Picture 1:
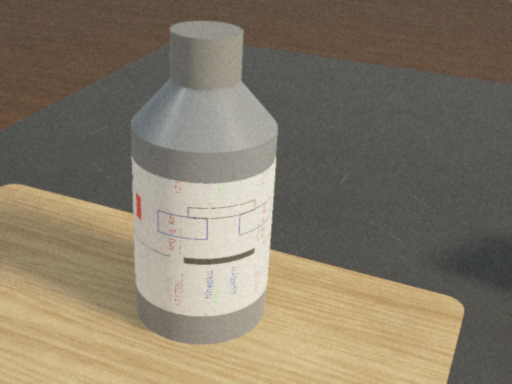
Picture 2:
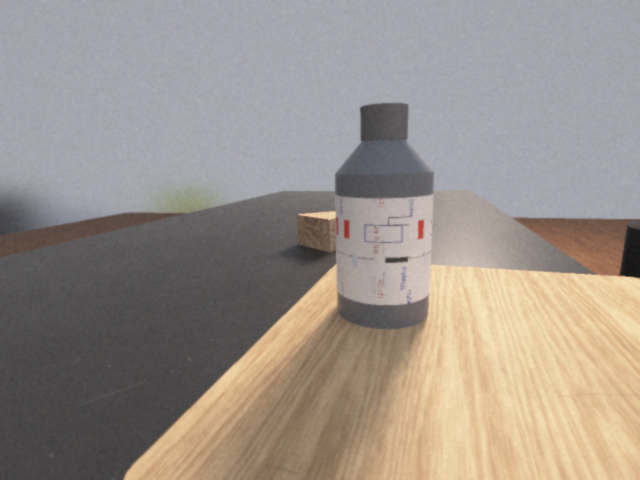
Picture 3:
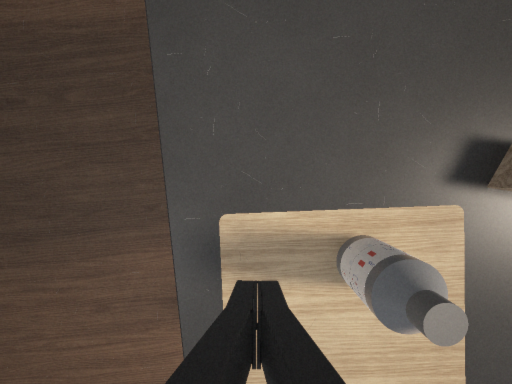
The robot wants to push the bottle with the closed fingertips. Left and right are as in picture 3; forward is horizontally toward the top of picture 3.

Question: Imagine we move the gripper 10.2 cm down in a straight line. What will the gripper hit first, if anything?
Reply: Nothing
